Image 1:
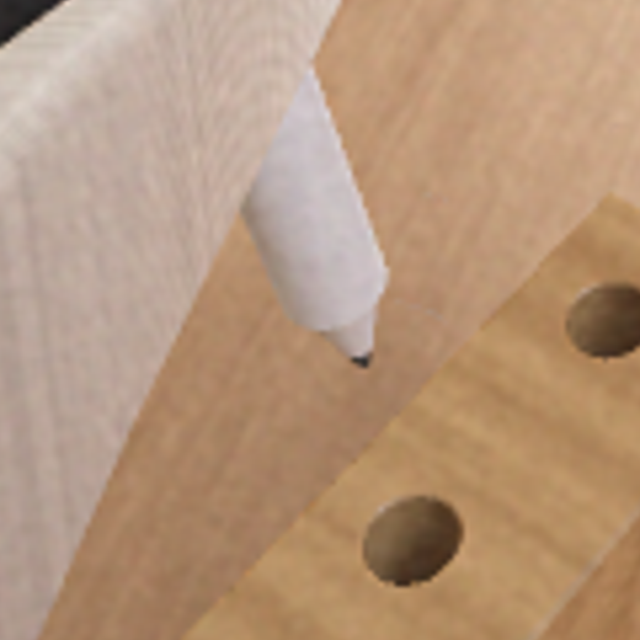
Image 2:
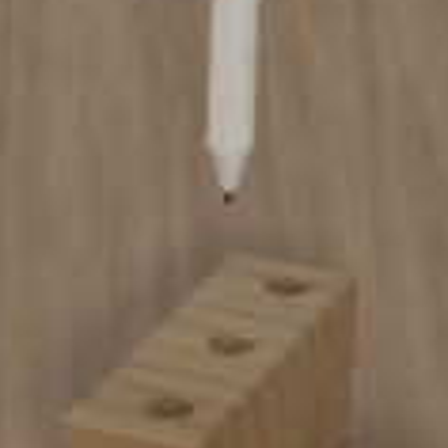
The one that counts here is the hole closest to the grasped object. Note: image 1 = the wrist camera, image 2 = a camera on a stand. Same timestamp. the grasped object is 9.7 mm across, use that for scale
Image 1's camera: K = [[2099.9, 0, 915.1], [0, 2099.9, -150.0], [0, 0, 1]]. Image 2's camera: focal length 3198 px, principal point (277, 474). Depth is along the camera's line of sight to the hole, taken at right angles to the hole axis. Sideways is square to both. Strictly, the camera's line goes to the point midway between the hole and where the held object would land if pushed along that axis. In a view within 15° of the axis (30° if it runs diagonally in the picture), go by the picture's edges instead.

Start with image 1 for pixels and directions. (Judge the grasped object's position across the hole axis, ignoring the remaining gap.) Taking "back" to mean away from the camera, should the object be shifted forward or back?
back
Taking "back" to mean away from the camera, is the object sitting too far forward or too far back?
too far forward
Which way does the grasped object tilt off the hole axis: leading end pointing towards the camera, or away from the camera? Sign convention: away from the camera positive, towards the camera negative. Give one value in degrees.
+1
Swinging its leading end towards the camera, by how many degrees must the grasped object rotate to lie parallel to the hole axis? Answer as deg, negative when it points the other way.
+1
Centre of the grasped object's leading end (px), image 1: (364, 364)
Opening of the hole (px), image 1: (411, 538)
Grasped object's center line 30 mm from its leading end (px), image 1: (288, 171)
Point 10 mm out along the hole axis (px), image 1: (394, 488)
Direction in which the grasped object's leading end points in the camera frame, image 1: [0.04, 0.72, 0.69]
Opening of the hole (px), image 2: (232, 343)
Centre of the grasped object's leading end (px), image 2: (228, 204)
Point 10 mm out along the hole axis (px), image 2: (232, 302)
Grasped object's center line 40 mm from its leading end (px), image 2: (234, 24)
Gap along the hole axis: 32.9 mm
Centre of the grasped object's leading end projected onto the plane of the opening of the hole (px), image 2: (225, 342)
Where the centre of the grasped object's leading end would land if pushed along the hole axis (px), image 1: (423, 543)
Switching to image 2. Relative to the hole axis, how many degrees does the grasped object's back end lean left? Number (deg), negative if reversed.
-1
